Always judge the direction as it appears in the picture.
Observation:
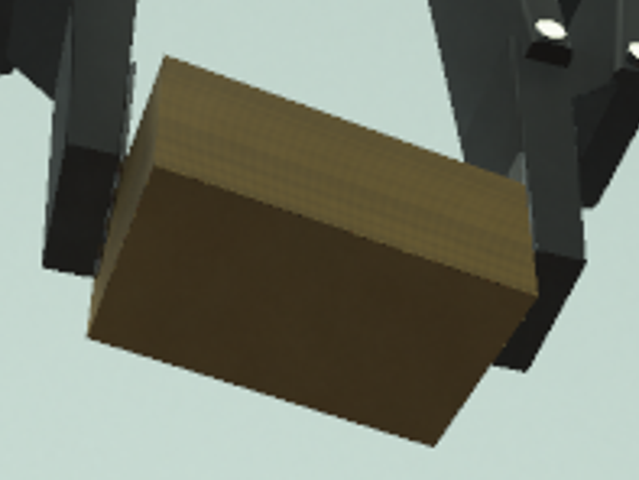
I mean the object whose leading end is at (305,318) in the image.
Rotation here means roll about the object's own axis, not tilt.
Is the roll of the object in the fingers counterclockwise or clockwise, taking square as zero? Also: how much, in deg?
Clockwise, 7 degrees
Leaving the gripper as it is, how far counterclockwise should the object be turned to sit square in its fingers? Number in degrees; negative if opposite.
7
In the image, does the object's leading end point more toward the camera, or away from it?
Toward
